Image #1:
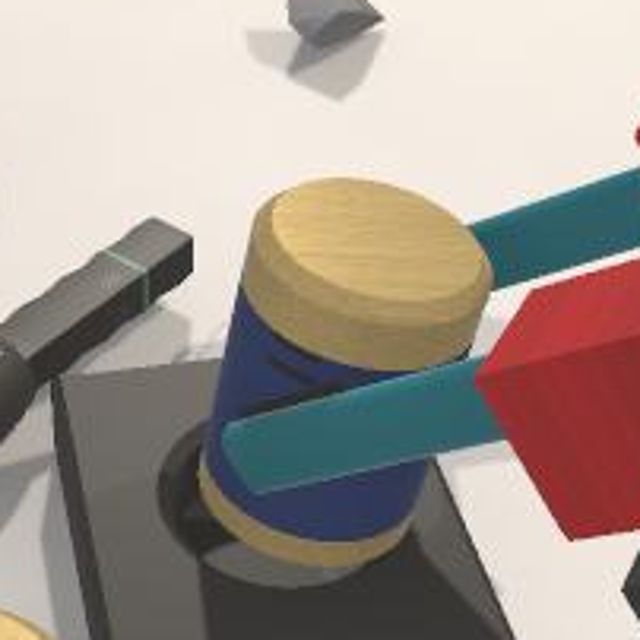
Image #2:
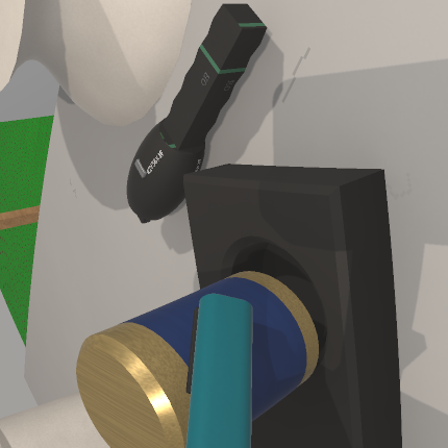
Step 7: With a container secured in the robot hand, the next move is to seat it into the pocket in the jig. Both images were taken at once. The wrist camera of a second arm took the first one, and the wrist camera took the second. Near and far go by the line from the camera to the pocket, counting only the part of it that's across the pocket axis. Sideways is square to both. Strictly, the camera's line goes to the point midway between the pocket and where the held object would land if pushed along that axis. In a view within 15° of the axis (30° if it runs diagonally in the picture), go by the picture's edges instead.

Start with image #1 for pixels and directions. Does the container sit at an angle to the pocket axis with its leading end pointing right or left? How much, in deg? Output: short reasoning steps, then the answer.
Leading end at (303, 497)
30 mm back along its center line: (352, 325)
If it were straight, that would be at (318, 331)
The difference has a component of 33.6 px right
At about 8.01 px/mm, that's 33.6 / 8.01 = 4.2 mm
Its tail end leans asin(4.2 / 30) = 8° that way, so its leading end points left
=> 8° left
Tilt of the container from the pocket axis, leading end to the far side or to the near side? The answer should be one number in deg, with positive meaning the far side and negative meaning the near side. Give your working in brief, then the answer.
If it were straight, the container would be seen about 44° from end-on
It's seen about 48° from end-on
Its tail end leans 48 - 44 = 4° to the far side, so its leading end points to the near side
=> -4
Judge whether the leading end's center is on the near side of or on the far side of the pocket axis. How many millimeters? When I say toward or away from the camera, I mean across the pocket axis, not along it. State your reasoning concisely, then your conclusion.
Image #1: leading end at (303, 497), pocket at (285, 490)
Image #2: leading end at (268, 328), pocket at (269, 308)
Let g be the gap along the axis, d the offset away from image #1's camera, and s the offset to the right in image #1
s ≈ 2.6 mm
In image #1 it looks -0.8 mm out along the axis: 0.69 g + 0.72 d - 0.01 s = -0.8
In image #2 it looks 2.2 mm out along the axis: 0.81 g - 0.43 d - 0.4 s = 2.2
Solving: g = 2.3 mm, d = -3.3 mm
=> 3.3 mm to the near side
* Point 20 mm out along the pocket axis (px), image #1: (293, 384)
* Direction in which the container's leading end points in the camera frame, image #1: [-0.20, 0.76, 0.61]
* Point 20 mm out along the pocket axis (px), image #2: (199, 340)
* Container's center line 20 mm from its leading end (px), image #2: (208, 364)
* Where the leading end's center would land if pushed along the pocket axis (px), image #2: (275, 324)
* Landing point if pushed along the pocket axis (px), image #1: (302, 508)
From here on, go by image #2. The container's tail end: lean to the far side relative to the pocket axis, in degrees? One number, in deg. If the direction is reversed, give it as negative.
-9
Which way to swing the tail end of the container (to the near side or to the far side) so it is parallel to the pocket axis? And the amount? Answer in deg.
9° to the far side
